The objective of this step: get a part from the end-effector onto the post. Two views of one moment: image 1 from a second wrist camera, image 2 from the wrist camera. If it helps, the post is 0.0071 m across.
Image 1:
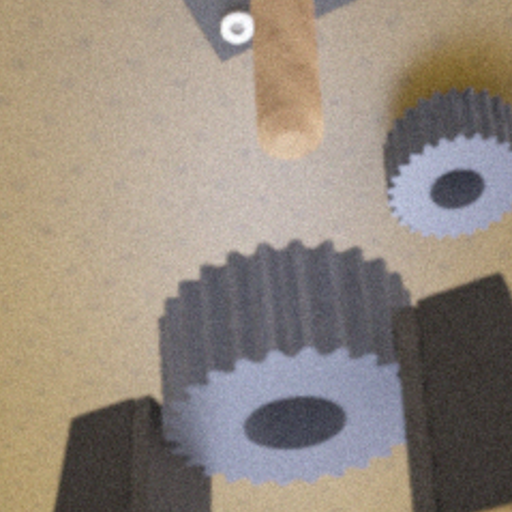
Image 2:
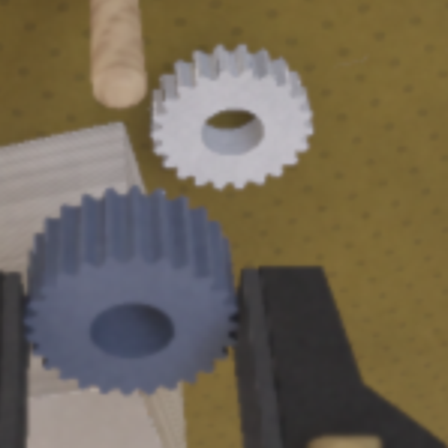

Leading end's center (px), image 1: [283, 322]
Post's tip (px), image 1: [291, 145]
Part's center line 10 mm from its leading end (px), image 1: [294, 416]
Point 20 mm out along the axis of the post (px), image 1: [300, 295]
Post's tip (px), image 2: [120, 96]
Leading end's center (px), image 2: [129, 262]
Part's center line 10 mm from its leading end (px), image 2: [131, 326]
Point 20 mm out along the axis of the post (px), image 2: [125, 202]
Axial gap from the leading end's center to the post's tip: 25.9 mm
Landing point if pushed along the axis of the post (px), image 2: [122, 117]
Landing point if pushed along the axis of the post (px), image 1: [272, 120]
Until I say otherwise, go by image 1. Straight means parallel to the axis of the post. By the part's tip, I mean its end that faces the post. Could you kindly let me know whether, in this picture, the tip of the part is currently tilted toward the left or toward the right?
The tip is tilted toward the left.
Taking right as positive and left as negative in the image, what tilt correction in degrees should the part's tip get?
2°
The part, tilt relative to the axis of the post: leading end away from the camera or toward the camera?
Toward
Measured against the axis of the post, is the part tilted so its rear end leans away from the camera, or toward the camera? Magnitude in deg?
Away, 4 deg
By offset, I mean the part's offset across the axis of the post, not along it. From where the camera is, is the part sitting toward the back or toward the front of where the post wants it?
front
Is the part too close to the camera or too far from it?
Too close
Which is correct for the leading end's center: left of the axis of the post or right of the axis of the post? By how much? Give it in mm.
Left, 1.7 mm
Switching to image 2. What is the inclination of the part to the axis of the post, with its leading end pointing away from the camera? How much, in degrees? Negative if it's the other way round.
4
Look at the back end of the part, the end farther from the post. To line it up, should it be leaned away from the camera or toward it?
Away
